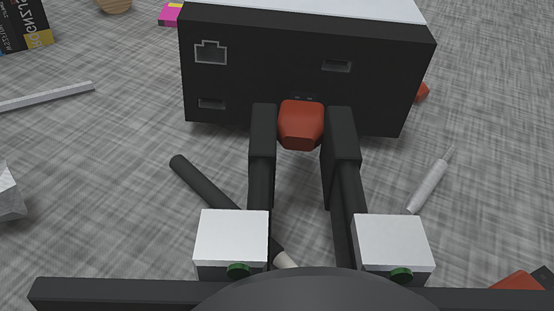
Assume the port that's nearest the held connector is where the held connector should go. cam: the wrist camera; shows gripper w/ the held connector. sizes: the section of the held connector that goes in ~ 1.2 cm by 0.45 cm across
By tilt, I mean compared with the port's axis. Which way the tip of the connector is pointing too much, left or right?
It points too much to the right.
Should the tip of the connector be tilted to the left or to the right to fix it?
The tip should be tilted to the left.
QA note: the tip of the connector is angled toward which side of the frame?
Right
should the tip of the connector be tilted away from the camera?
no
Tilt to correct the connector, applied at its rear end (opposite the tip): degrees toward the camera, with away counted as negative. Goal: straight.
-8°
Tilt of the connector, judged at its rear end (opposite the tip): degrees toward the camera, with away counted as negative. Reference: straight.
8°
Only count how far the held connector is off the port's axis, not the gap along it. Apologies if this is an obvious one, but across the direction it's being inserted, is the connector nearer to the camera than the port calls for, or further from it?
further
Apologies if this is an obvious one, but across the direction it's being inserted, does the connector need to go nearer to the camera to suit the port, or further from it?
nearer
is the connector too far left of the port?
yes
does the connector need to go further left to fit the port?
no
